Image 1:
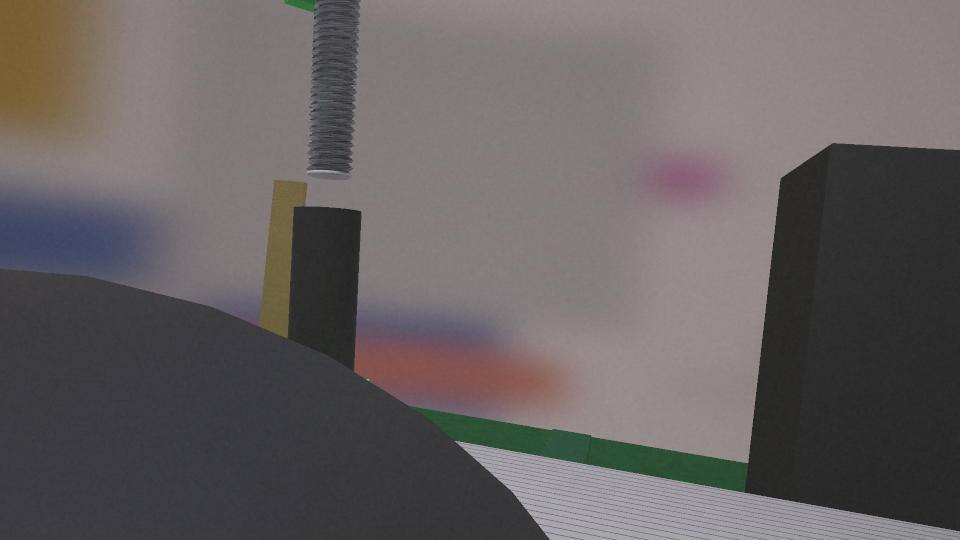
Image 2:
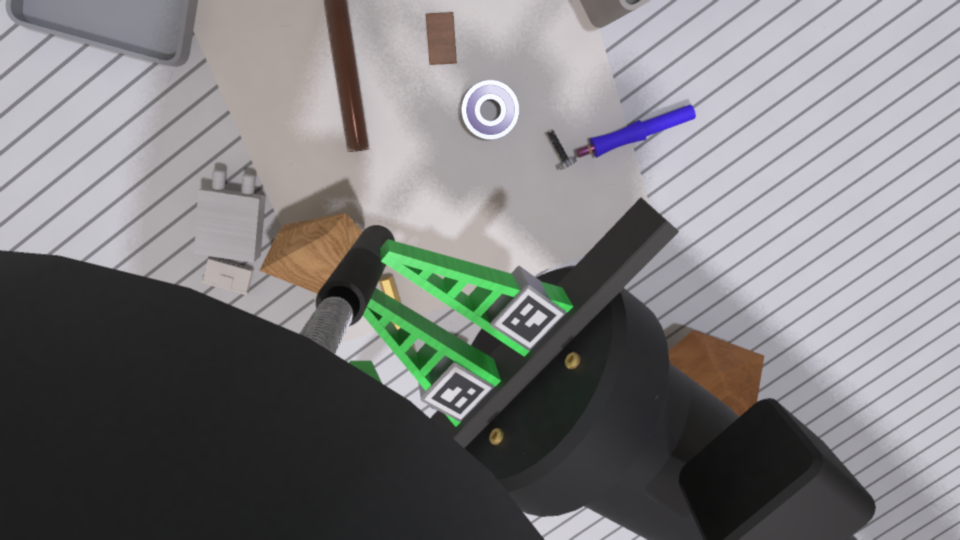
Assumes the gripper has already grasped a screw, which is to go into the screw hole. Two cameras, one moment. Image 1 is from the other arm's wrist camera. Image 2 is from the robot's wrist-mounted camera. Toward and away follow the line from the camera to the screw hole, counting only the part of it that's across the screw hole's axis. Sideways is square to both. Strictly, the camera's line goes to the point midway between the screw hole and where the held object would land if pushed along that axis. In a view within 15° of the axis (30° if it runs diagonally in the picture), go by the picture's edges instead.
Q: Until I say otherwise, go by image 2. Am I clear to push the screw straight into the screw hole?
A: Yes. It's lined up and straight, so slide it straight in.
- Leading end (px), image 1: (329, 177)
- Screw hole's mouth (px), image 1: (328, 209)
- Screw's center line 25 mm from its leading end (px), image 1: (336, 32)
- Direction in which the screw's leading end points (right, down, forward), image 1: [-0.05, 1.00, 0.01]
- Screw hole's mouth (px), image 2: (340, 304)
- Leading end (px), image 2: (335, 313)
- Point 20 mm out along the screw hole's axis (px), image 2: (320, 338)
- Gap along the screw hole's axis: 6 mm
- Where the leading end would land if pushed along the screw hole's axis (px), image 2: (340, 304)
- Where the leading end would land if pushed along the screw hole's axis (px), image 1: (328, 209)
